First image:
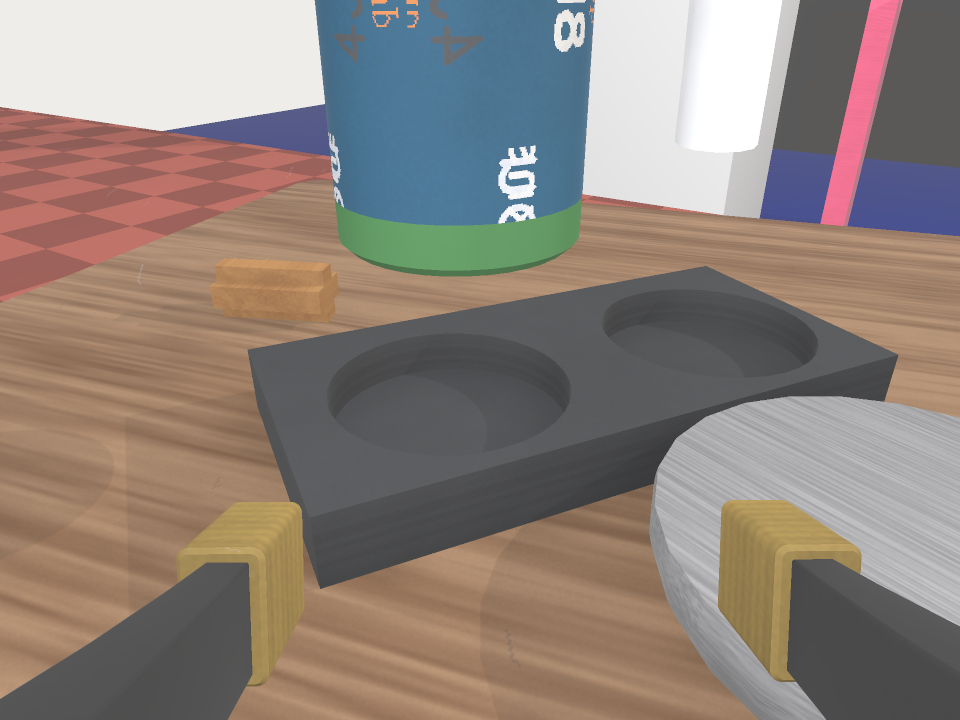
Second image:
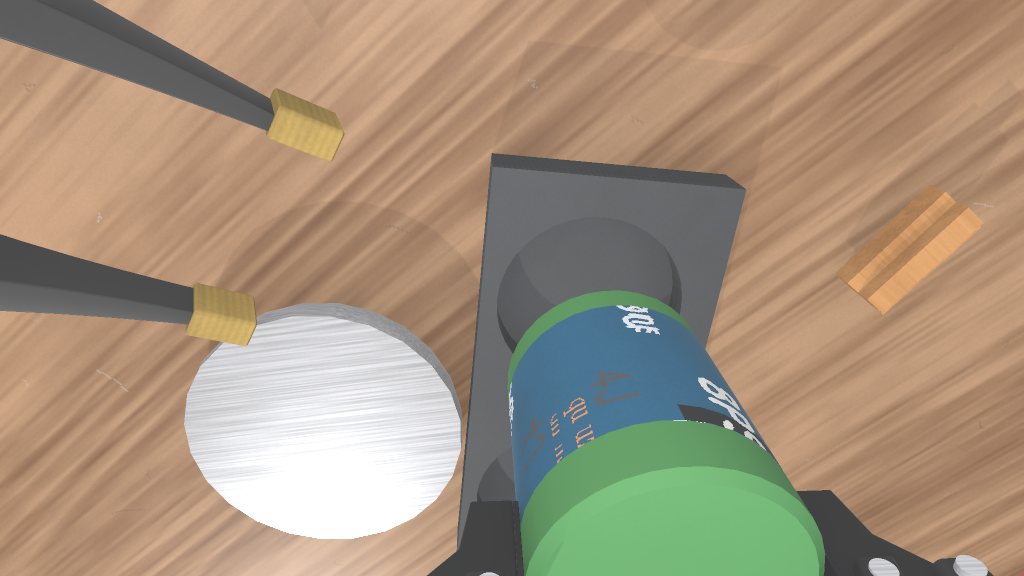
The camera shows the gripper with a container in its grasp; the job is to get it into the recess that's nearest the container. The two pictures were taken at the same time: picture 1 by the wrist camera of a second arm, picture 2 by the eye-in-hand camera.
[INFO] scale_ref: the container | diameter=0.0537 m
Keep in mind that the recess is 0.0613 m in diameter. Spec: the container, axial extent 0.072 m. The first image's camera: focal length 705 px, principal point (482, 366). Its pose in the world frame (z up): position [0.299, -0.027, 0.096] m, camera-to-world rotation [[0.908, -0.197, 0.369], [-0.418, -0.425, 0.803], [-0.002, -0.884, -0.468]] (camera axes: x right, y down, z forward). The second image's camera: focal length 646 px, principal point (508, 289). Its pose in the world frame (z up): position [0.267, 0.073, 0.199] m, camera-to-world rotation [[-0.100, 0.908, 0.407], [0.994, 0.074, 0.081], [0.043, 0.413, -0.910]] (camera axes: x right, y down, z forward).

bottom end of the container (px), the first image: (459, 237)
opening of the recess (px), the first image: (449, 385)
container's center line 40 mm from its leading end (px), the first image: (456, 43)
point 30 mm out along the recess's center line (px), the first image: (446, 272)
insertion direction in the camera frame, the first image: [0.00, 0.88, 0.47]
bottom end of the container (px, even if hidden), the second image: (604, 375)
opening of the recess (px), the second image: (589, 306)
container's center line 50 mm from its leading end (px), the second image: (647, 505)
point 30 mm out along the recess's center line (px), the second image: (606, 351)
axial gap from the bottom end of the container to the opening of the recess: 38.5 mm
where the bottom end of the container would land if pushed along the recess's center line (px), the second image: (583, 313)
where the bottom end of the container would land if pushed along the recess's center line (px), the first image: (462, 385)
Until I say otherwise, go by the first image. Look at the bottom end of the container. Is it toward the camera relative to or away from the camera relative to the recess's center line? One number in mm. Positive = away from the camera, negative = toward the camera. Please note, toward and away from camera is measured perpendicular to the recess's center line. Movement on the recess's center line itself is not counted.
-0.4
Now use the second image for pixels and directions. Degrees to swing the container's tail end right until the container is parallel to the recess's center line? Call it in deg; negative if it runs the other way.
0
